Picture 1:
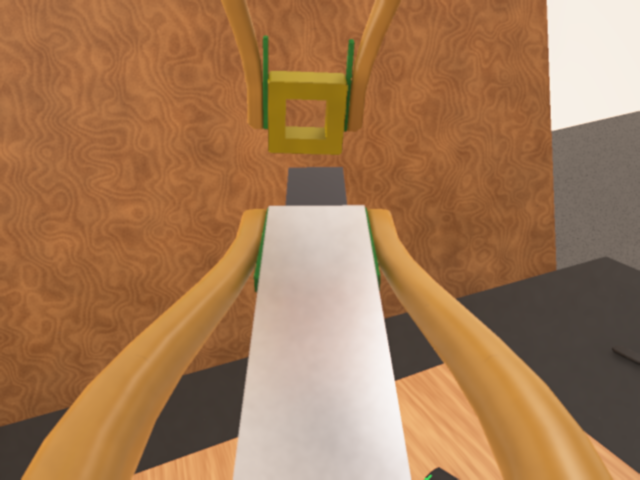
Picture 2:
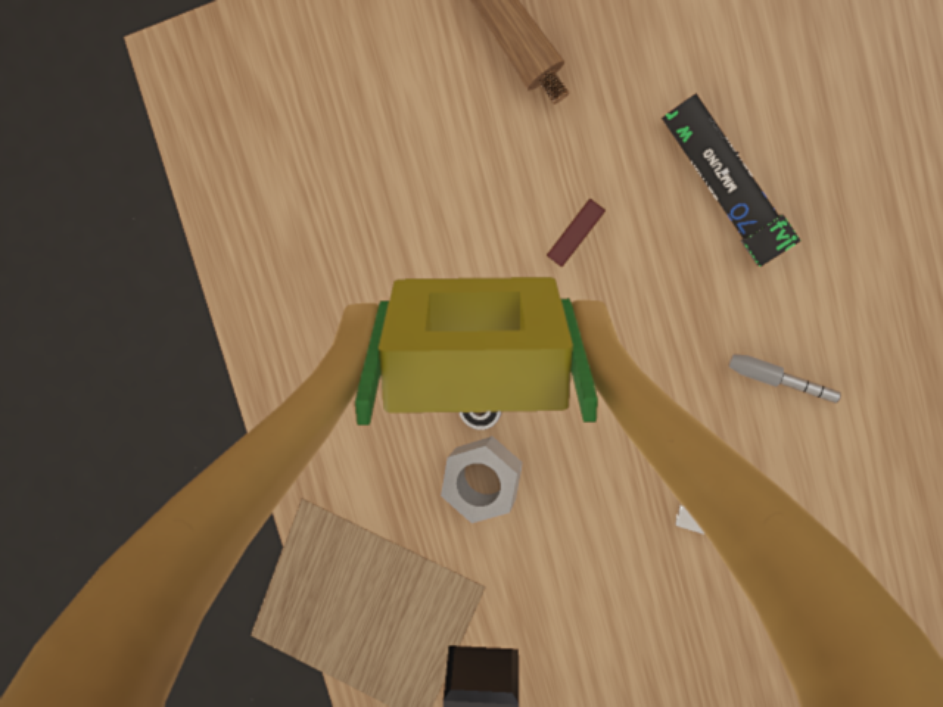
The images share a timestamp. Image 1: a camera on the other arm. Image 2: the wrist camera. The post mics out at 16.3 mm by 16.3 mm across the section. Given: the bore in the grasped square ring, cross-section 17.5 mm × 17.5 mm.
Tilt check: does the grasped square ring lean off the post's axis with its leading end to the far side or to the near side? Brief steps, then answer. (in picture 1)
Leading end at (306, 119)
10 mm back along its center line: (305, 110)
If it were straight, that would be at (306, 111)
The difference has a component of 1.5 px to the near side
At about 2.23 px/mm, that's 1.5 / 2.23 = 0.7 mm
Its tail end leans asin(0.7 / 10) = 4° that way, so its leading end points to the far side
Answer: far side
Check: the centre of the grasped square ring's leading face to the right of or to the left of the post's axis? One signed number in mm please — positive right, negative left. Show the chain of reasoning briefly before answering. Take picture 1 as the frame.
Leading end at (306, 119), post at (315, 189)
Gap along the axis ≈ 70.7 mm
Pushed straight on, it lands at (305, 199)
Its miss has a component of 10.5 px left
Scale that way ≈ 3.22 px/mm
Offset = 10.5 / 3.22 = 3.3 mm
Answer: -3.3
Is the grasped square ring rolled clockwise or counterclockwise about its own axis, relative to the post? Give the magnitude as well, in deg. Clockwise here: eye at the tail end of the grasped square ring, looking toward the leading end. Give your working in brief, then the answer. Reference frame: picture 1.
Across its leading end, its midline runs from (267, 118) to (344, 121)
Matched to the post, that would run from (267, 120) to (344, 119)
So it's rolled about 3° counterclockwise
Answer: counterclockwise, 3 degrees
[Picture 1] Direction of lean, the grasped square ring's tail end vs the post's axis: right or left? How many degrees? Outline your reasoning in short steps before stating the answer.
Leading end at (306, 119)
10 mm back along its center line: (305, 110)
If it were straight, that would be at (306, 111)
The difference has a component of 0.8 px left
At about 2.3 px/mm, that's 0.8 / 2.3 = 0.3 mm
Its tail end leans asin(0.3 / 10) = 2° that way, so its leading end points right
Answer: left, 2 degrees
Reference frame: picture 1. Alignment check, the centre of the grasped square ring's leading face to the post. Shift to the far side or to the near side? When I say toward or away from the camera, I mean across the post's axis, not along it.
near side
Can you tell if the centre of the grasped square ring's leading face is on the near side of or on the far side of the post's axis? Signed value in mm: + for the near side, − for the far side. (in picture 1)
-3.6
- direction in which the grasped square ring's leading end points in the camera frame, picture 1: [0.05, 0.59, -0.81]
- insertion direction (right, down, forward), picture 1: [0.01, 0.54, -0.84]
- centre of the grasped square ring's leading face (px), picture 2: (475, 368)
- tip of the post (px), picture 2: (482, 668)
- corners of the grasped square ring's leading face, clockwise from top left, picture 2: (397, 333), (553, 331), (570, 411), (382, 414)
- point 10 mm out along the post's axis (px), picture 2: (483, 632)
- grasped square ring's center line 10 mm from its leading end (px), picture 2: (475, 320)
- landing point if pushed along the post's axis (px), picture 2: (468, 655)
